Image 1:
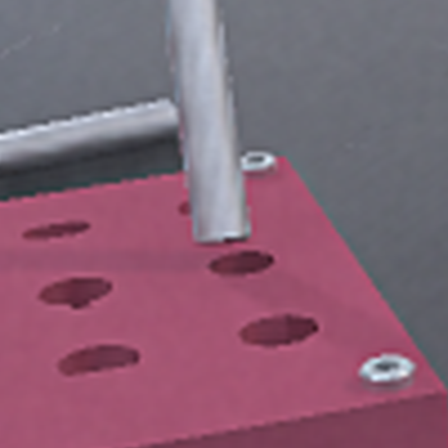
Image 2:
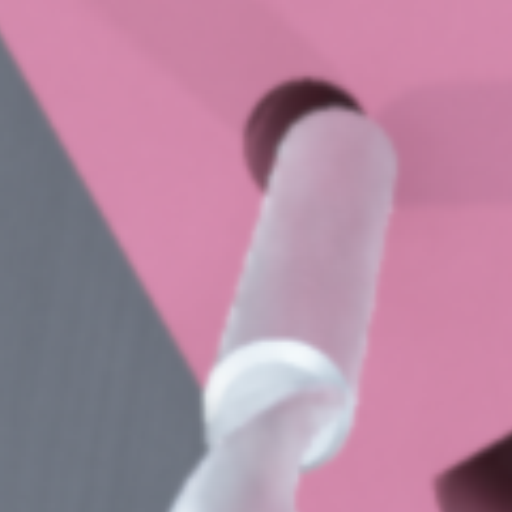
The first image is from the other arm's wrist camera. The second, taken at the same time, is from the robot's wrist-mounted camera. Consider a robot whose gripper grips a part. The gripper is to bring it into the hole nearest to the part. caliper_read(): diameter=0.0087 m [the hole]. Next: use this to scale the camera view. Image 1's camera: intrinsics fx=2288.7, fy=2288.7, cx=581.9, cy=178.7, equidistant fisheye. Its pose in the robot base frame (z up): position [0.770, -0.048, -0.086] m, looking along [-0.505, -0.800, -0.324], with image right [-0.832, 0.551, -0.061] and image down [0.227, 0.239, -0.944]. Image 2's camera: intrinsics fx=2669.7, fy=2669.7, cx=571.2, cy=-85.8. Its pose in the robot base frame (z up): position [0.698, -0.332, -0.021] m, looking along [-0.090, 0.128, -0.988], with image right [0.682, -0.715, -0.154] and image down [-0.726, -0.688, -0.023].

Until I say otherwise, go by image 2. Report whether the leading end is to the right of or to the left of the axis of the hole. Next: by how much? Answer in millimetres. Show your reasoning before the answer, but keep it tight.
Leading end at [338, 161], hole at [307, 144]
Gap along the axis ≈ 2.3 mm
Pushed straight in, it lands at [346, 159]
Its miss has a component of 38.9 px right
Scale that way ≈ 15.06 px/mm
Offset = 38.9 / 15.06 = 2.6 mm
So: 2.6 mm right

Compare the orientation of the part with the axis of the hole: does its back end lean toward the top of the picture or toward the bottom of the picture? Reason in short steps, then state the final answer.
Leading end at [338, 161]
30 mm back along its center line: [290, 360]
If it were straight, that would be at [201, 200]
The difference has a component of 162.2 px toward the bottom of the picture
At about 19.0 px/mm, that's 162.2 / 19.0 = 8.5 mm
Its back end leans asin(8.5 / 30) = 16° that way, so its leading end points toward the top of the picture
So: down
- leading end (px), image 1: [223, 244]
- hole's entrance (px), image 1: [241, 263]
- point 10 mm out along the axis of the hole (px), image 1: [233, 191]
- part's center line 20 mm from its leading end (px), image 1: [202, 92]
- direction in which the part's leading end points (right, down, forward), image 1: [0.14, 0.99, 0.01]
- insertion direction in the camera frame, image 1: [0.06, 0.94, 0.32]
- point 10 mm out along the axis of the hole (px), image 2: [266, 154]
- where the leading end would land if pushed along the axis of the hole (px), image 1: [225, 260]
